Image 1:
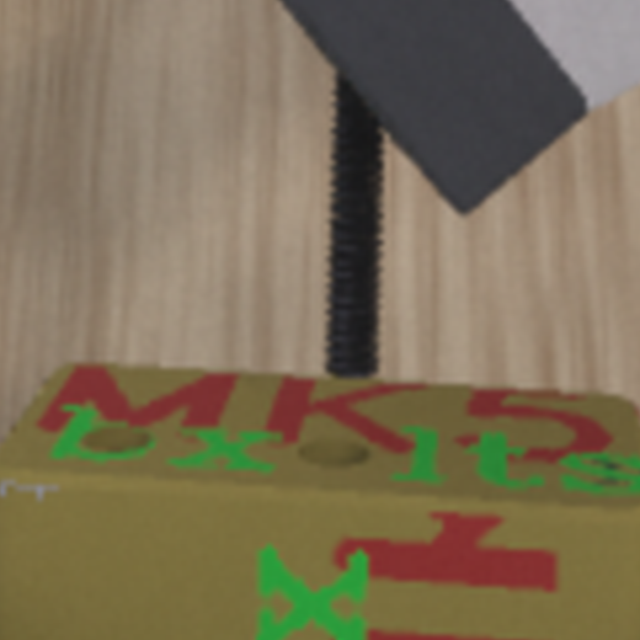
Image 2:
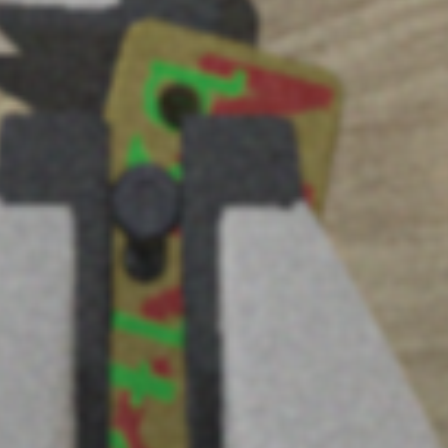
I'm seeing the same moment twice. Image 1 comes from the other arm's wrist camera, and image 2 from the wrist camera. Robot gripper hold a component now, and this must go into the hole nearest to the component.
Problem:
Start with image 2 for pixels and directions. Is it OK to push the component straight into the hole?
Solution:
Not yet. Shift the component 1 mm toward the top of the picture. Then push it straight in.
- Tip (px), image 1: (351, 371)
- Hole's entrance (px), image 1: (334, 452)
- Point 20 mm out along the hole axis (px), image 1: (342, 166)
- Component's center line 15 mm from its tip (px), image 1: (357, 157)
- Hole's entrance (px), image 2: (144, 257)
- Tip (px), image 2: (147, 260)
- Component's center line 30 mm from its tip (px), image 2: (146, 200)
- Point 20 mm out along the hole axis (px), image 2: (143, 220)
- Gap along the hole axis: 6 mm
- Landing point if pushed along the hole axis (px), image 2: (147, 269)
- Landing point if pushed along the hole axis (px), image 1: (349, 451)
